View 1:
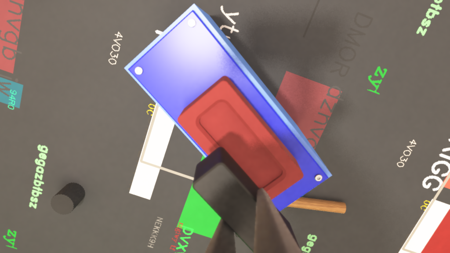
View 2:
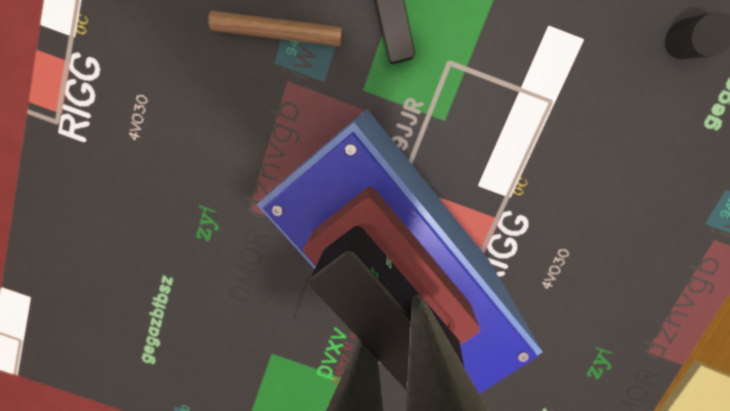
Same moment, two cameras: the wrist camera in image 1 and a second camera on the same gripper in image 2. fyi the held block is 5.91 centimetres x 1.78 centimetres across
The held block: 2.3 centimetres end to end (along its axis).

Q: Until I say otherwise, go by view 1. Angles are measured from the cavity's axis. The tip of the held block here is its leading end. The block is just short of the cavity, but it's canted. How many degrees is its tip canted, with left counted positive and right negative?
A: +3°
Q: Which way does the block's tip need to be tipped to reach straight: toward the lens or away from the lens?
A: Toward the lens, by 2°.
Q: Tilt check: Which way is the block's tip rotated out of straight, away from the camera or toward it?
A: The tip is rotated 2° away from the camera.
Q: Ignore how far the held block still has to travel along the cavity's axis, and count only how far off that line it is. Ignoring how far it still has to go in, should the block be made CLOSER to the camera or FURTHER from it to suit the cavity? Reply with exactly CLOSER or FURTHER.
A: CLOSER
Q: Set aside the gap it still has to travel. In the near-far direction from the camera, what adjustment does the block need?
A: Move it nearer the camera.
